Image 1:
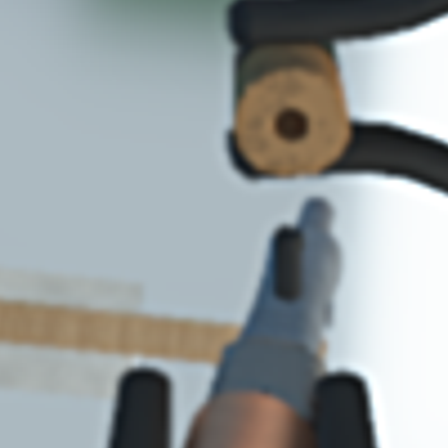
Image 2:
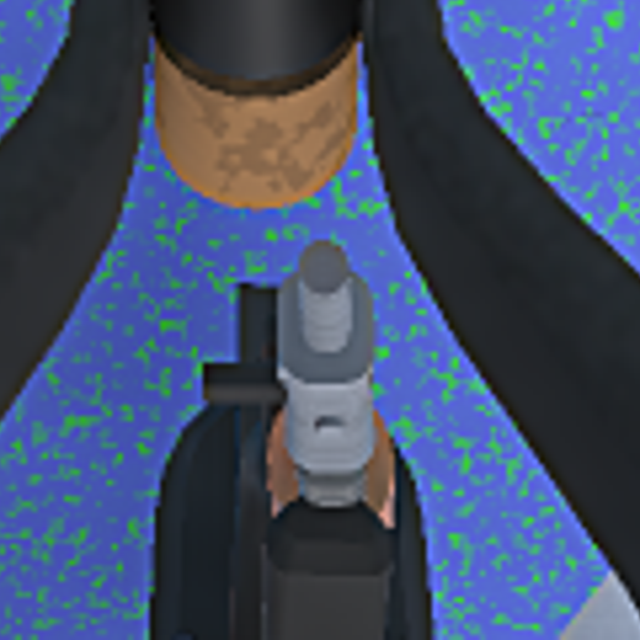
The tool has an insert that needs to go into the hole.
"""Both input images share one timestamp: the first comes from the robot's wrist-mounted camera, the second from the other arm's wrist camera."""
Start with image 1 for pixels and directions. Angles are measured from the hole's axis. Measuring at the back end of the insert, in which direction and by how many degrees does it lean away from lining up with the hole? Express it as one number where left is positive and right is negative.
+12°

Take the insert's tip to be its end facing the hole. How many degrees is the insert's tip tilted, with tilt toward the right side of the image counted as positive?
12°

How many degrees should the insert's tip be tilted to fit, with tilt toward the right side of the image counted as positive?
-12°

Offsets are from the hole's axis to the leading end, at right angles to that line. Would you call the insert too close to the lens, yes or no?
No

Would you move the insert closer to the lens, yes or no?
Yes

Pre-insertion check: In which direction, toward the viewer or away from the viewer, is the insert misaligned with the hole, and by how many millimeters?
Away from the viewer, 5 mm

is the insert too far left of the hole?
no
